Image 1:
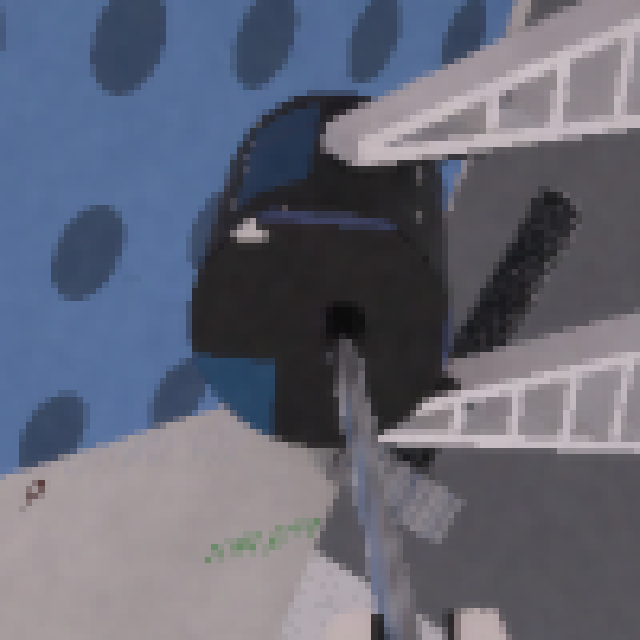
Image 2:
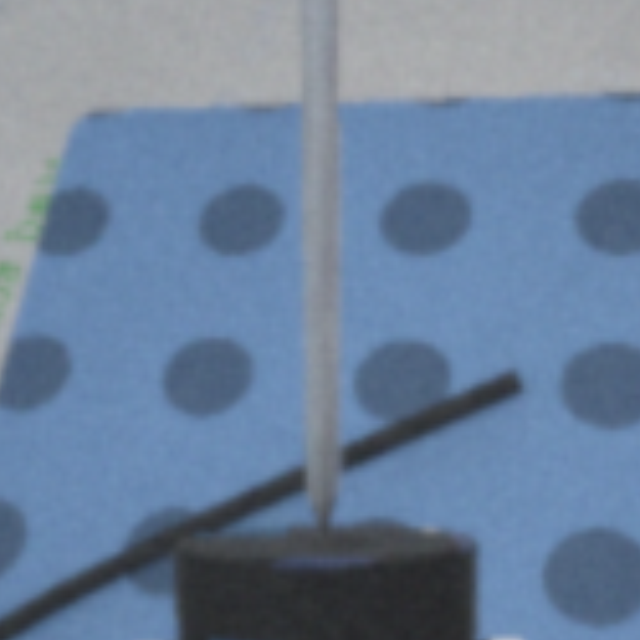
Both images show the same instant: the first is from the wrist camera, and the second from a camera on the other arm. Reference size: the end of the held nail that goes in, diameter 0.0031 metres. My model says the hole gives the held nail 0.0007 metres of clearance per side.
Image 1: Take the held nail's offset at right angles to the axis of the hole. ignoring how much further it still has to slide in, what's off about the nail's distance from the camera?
it's too far
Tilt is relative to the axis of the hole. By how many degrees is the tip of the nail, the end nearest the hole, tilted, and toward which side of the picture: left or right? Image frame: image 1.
6.9° to the left
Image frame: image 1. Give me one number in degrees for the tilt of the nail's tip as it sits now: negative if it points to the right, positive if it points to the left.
+6.9°
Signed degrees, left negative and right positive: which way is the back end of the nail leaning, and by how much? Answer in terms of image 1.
+6.9°
